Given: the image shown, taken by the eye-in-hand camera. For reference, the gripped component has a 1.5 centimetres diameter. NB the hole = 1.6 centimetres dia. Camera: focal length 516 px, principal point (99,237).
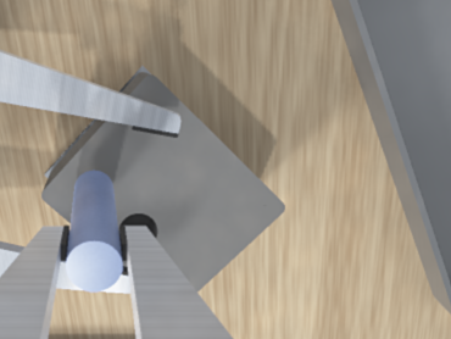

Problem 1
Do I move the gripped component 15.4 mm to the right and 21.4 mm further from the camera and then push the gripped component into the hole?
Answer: No. Swing the gripped component's back end 4 degrees nearer to the camera, pivoting on its tip. Then make that move, and guide it straight in.
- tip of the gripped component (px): (94,189)
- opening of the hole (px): (138,232)
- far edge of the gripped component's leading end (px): (96,207)
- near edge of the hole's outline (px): (136,213)
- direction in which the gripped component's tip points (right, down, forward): [-0.01, -0.39, 0.92]
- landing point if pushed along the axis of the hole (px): (94,185)
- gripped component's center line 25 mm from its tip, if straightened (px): (93,207)
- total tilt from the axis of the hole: 4 degrees
